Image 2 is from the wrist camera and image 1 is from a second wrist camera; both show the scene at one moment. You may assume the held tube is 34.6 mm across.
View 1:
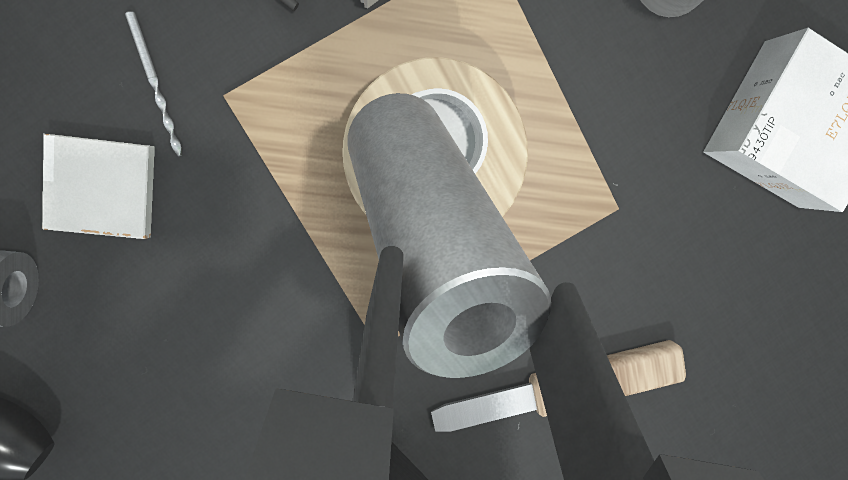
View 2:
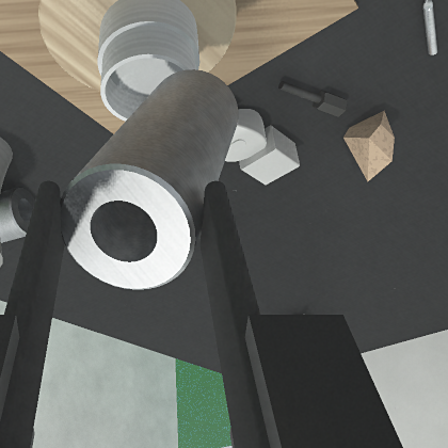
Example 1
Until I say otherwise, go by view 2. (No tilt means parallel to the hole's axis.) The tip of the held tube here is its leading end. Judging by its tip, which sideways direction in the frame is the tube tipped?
Right

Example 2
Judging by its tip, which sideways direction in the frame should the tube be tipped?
Left

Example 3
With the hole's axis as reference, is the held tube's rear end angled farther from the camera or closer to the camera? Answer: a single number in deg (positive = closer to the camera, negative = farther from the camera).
28

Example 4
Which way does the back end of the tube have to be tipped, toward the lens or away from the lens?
Away from the lens

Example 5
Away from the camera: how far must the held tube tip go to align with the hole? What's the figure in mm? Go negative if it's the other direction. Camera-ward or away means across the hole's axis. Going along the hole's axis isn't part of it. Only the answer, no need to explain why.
2.9

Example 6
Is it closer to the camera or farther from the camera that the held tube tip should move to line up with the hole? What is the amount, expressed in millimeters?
2.9 mm farther
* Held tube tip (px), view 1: [395, 139]
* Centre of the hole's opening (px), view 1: [438, 140]
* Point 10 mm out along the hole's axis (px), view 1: [441, 139]
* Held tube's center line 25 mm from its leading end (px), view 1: [411, 175]
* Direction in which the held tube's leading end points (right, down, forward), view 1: [-0.24, -0.61, 0.76]
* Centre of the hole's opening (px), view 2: [148, 92]
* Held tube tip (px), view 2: [192, 114]
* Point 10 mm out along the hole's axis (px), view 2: [149, 110]
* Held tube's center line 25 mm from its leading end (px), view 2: [179, 136]
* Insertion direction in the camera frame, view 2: [0.01, -0.81, 0.59]
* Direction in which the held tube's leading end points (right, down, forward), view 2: [0.28, -0.43, 0.86]
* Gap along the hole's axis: 16.4 mm
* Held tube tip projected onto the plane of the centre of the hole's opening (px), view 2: [190, 84]
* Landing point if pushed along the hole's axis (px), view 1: [394, 141]

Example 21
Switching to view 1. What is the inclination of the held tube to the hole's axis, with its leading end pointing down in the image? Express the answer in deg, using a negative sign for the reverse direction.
-29

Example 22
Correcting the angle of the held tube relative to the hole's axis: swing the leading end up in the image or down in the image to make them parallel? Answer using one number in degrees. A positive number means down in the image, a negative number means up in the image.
29
